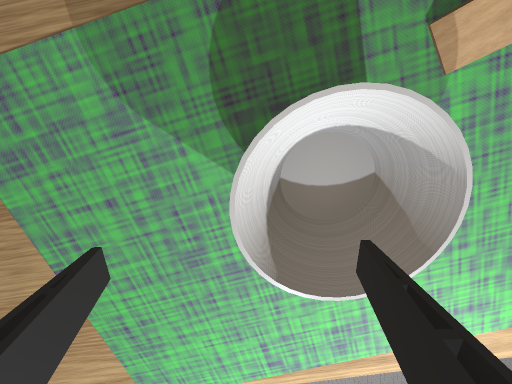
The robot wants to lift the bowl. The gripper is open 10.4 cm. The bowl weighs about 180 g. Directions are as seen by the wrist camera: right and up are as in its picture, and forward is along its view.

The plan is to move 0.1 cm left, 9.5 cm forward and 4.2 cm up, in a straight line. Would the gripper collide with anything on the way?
No.

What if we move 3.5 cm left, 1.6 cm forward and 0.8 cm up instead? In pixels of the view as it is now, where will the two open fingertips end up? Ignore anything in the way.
[49, 238] and [272, 232]

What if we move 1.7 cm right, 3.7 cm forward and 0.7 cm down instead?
[173, 259] and [364, 254]

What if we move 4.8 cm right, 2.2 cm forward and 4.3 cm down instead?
[228, 339] and [440, 333]

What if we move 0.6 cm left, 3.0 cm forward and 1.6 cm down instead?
[125, 279] and [325, 274]
